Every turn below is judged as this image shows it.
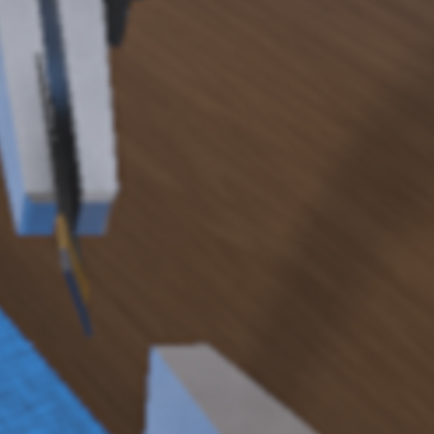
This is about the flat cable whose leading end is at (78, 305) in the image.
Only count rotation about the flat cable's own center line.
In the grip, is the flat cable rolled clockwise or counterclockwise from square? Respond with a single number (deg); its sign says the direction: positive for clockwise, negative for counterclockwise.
-18.2
